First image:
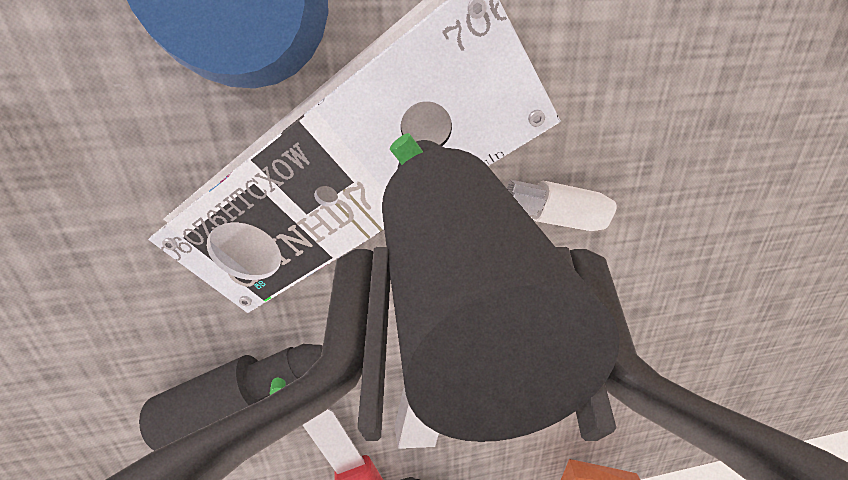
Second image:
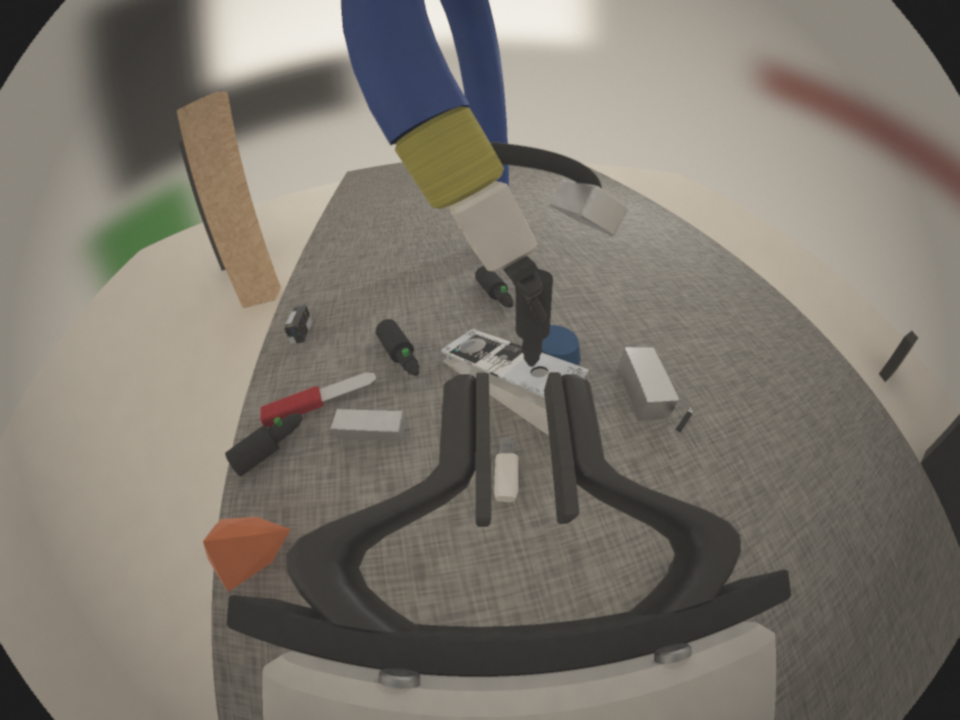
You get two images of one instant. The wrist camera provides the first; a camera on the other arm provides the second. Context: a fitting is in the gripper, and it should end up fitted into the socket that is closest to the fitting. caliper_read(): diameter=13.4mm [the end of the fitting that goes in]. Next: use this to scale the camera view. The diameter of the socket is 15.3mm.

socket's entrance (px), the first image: (426, 127)
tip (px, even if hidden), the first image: (419, 155)
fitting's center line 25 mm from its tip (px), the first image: (434, 189)
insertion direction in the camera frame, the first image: [-0.01, -0.58, 0.82]
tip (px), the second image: (531, 364)
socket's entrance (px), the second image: (539, 371)
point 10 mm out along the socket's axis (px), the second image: (538, 361)
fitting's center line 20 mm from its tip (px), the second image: (532, 345)
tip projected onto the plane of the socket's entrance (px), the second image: (532, 371)
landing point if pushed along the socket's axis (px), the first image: (419, 145)
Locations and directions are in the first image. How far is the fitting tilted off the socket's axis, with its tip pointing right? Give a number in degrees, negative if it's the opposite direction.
-8
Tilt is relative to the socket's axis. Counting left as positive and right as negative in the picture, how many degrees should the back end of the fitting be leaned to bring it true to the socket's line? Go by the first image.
8°
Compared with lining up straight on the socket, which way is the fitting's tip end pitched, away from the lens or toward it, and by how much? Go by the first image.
Away from the lens, 5°
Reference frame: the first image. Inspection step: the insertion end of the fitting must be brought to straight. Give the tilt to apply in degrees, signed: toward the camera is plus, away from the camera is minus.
5°
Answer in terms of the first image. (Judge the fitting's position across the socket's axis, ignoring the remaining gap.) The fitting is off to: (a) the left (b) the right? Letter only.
a
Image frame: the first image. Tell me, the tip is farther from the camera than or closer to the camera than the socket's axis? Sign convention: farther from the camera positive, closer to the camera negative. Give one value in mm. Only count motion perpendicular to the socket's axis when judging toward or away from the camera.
5
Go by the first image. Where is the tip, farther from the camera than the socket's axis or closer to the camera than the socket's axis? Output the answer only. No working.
farther
